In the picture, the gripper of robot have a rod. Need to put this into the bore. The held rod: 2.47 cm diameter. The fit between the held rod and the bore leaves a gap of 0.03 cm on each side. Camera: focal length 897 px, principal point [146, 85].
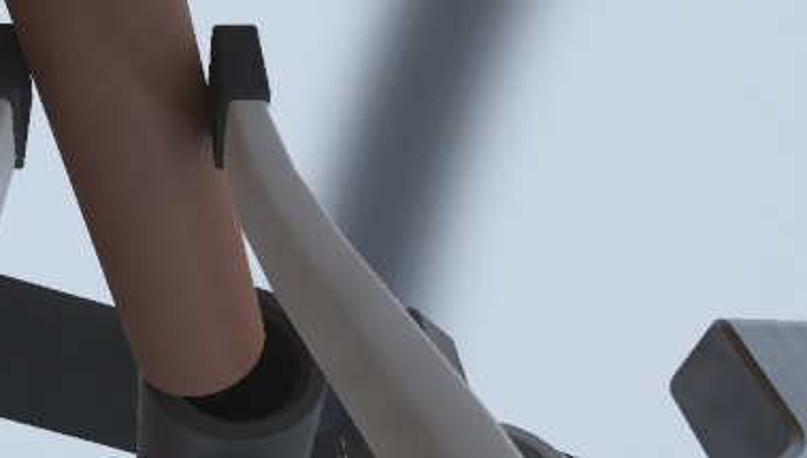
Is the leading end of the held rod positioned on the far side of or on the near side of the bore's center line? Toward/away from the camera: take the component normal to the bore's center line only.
near side
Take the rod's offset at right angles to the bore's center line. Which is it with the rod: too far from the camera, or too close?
Too close to the camera, 1.7 mm.
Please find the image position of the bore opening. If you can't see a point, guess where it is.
[233, 355]
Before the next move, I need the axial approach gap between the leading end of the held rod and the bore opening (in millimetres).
4.3
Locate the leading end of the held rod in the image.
[199, 343]
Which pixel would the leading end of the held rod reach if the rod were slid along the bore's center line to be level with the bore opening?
[198, 357]
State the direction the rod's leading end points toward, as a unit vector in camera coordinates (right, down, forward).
[0.23, 0.81, 0.54]
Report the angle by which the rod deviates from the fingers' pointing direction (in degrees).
94
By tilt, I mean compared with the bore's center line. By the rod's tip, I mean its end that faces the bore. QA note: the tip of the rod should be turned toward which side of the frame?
Left
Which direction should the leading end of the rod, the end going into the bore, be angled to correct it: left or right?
left
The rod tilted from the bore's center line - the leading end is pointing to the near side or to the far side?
near side
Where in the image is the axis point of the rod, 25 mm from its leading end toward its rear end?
[171, 248]
